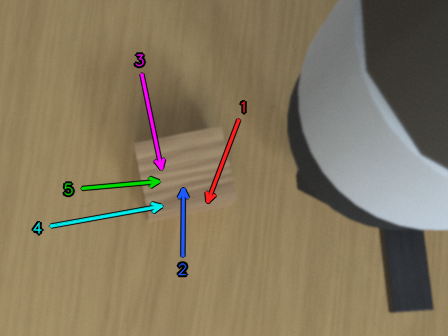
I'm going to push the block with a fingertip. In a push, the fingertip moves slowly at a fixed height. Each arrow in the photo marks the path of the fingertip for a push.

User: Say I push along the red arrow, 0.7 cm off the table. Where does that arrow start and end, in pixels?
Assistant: From (238, 120) to (207, 201)

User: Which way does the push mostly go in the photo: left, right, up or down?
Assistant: down

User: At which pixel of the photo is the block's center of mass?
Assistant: (183, 175)

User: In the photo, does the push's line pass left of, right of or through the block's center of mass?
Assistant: Right of it

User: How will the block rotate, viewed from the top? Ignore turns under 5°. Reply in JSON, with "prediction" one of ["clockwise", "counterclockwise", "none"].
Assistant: {"prediction": "clockwise"}
